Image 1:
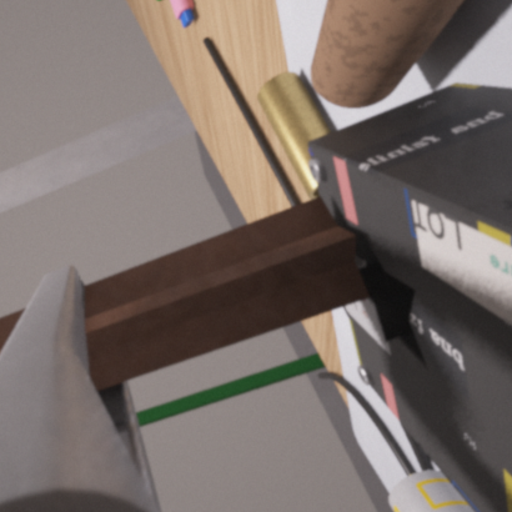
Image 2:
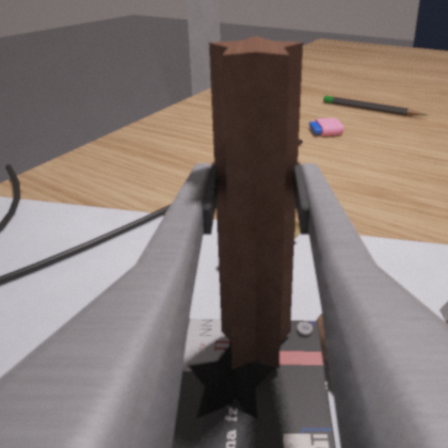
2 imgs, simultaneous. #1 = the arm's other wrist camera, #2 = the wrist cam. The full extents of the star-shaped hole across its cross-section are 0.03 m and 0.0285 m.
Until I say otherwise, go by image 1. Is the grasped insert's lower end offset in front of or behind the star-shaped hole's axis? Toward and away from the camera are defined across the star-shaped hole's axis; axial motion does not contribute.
behind

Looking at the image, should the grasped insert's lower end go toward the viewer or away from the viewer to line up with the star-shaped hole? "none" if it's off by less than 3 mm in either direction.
toward

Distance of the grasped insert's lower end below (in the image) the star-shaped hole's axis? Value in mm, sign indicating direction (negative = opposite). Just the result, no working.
-13.7

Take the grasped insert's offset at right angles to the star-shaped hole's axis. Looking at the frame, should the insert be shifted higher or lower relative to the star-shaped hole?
Lower

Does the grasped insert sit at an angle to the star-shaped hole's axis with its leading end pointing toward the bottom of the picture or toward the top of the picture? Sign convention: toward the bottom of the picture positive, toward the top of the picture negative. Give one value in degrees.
0

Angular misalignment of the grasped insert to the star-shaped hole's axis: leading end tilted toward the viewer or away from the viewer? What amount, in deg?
0 degrees
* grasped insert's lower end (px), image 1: (340, 249)
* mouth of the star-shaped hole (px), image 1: (384, 300)
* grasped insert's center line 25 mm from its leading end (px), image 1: (235, 287)
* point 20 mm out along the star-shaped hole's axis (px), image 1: (292, 331)
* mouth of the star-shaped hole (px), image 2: (230, 378)
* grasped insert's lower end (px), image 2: (255, 341)
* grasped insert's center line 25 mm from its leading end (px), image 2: (255, 286)
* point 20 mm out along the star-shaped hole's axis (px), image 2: (229, 333)
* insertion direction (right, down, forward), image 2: [0.00, 0.92, 0.38]
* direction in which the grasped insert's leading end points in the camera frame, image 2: [0.00, 0.92, 0.38]
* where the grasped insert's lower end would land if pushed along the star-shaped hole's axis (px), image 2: (255, 345)
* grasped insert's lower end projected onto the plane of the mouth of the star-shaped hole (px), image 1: (349, 246)
